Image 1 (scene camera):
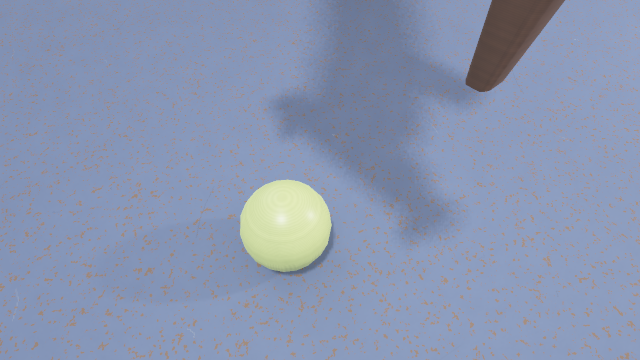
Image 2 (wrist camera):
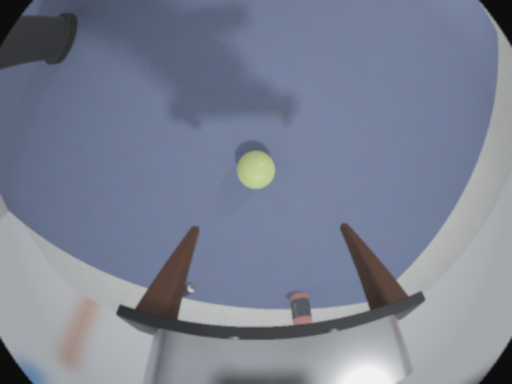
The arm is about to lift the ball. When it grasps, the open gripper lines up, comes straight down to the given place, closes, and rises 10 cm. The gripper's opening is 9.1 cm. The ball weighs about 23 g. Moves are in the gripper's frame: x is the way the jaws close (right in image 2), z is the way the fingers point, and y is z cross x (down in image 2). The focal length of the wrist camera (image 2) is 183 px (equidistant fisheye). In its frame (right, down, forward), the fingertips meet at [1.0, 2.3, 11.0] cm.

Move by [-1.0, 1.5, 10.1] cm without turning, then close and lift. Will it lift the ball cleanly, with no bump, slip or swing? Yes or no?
Yes
